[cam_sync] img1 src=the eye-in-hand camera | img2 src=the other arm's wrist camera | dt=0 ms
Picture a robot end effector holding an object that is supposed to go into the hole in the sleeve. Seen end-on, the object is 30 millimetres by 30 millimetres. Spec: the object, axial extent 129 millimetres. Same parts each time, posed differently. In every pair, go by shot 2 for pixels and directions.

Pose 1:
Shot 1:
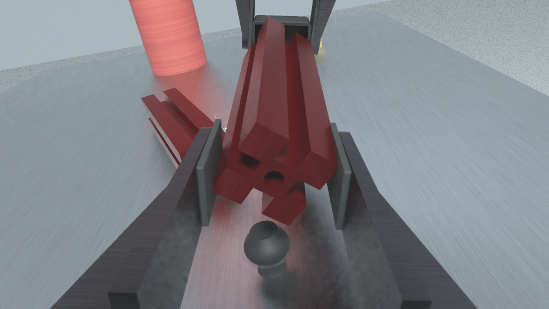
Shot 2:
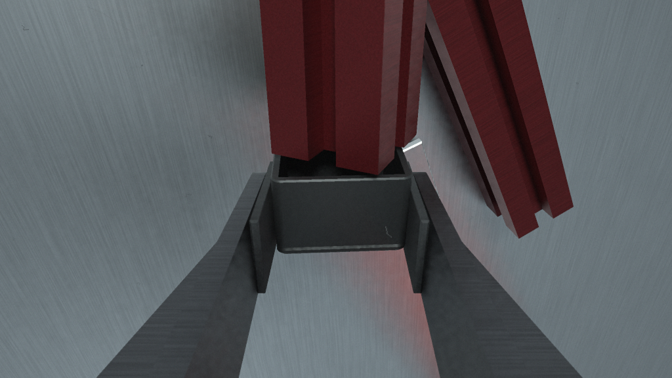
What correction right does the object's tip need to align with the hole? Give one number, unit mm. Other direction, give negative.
-2.5
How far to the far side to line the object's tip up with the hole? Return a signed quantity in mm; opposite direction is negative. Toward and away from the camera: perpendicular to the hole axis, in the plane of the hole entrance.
1.5
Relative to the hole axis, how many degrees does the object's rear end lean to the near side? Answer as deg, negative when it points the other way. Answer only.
-5
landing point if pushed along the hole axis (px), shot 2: x=347, y=149
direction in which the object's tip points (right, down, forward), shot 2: [0.00, 0.89, 0.46]

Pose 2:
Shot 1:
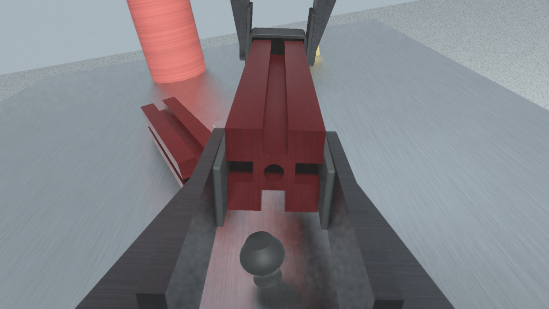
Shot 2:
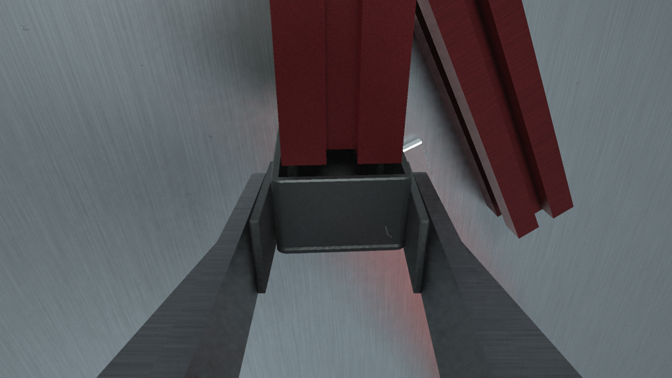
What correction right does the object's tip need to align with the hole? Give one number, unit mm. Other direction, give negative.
0.0
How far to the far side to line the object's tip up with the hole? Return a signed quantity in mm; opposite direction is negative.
0.0
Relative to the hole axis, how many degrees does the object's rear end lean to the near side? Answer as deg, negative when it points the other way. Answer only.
0
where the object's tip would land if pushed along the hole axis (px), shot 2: x=338, y=147
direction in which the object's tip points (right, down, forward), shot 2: [-0.01, 0.85, 0.53]

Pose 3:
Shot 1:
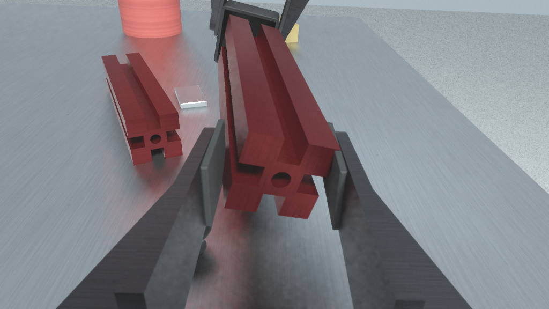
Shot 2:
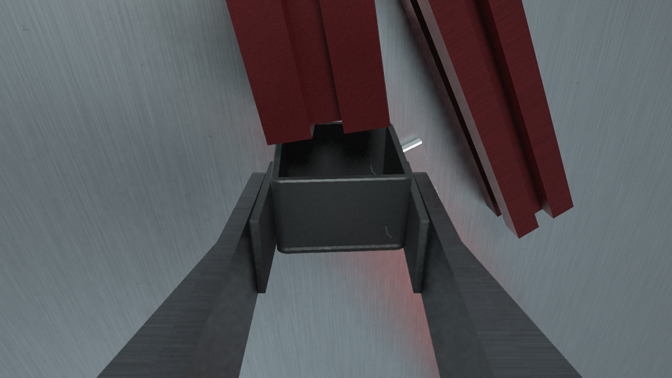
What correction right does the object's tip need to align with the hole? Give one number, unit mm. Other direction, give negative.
2.2
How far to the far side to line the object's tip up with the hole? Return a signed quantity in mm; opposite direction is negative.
0.5
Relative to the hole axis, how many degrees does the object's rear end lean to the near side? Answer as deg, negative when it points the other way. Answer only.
-1
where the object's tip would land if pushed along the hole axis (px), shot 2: x=330, y=147
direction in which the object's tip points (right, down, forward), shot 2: [0.18, 0.84, 0.51]

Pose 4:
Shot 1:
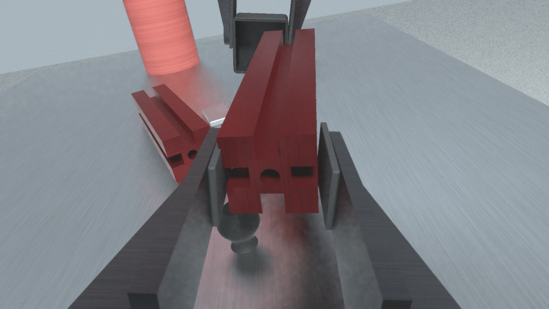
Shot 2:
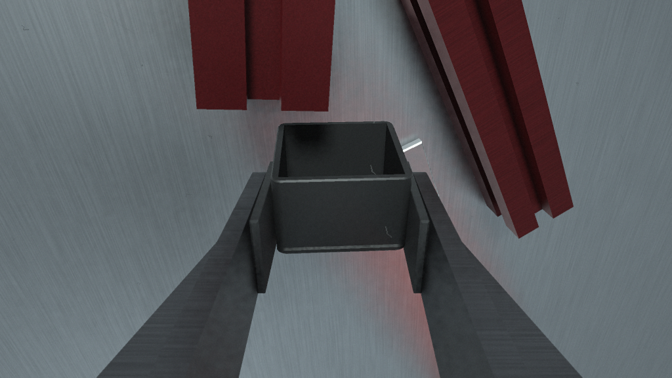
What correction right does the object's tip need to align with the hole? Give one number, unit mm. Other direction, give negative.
19.7
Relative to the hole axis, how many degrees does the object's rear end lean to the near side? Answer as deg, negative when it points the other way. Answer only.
-4
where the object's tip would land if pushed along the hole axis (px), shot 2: x=268, y=147
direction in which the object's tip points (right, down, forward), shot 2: [-0.07, 0.88, 0.47]
